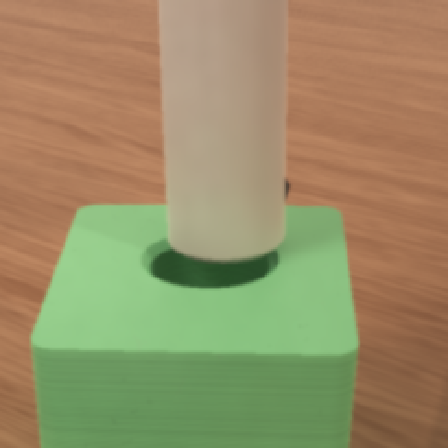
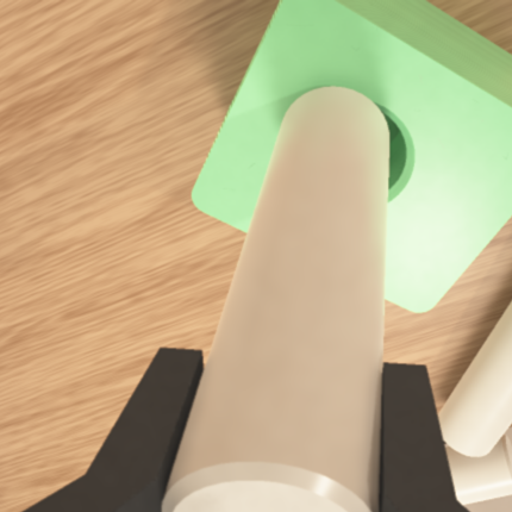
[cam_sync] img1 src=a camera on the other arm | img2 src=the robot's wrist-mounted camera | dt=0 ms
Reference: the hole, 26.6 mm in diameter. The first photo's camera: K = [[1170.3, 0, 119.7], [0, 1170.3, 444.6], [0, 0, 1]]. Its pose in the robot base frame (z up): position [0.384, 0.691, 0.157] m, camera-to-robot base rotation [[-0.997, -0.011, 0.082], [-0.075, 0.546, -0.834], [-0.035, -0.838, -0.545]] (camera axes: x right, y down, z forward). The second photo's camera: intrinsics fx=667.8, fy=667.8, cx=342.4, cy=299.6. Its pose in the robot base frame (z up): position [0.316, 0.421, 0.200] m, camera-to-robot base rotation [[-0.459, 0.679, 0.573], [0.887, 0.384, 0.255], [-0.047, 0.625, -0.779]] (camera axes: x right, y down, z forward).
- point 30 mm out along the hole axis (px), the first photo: x=210, y=124
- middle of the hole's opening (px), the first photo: x=209, y=258
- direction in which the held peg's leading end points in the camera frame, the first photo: [0.06, 0.84, 0.54]

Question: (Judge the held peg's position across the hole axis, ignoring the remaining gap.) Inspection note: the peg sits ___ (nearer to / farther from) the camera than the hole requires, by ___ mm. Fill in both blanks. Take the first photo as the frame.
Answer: Farther from, 6.6 mm
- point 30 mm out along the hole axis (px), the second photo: x=347, y=224
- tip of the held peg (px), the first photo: x=225, y=242

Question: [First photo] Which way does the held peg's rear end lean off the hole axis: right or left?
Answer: left
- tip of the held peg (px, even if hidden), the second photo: x=335, y=136
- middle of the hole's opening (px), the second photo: x=352, y=158
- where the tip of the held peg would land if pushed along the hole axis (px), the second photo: x=335, y=135

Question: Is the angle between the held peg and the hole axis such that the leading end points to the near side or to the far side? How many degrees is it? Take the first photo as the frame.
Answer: near side, 0.5°

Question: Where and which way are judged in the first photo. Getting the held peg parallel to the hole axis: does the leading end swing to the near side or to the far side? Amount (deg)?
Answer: far side, 0.5°
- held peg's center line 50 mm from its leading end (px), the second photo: x=314, y=261
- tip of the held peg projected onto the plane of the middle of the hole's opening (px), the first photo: x=225, y=246
